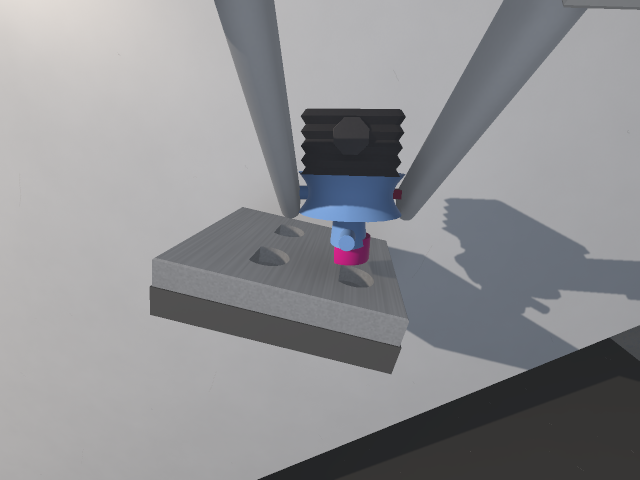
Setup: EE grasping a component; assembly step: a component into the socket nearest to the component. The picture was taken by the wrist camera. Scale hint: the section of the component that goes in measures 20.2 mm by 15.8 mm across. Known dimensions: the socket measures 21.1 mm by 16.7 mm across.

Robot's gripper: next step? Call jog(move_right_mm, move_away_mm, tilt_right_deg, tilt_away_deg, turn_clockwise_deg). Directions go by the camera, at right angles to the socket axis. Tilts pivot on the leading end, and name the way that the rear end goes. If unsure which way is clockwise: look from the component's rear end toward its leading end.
jog(4.4, -1.8, 11, -2, -1)

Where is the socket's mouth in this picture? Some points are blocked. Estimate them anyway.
[352, 275]

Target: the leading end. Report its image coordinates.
[347, 258]

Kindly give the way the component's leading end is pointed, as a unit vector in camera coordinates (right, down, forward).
[-0.02, 0.95, 0.30]

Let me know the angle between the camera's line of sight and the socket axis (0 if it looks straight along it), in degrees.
65°

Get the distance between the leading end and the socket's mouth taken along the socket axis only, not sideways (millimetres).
7.4 mm

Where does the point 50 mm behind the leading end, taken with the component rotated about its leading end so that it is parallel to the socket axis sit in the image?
[375, 149]

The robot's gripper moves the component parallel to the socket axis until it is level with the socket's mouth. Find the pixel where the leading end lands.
[343, 272]

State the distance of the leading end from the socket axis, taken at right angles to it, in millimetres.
4.7 mm
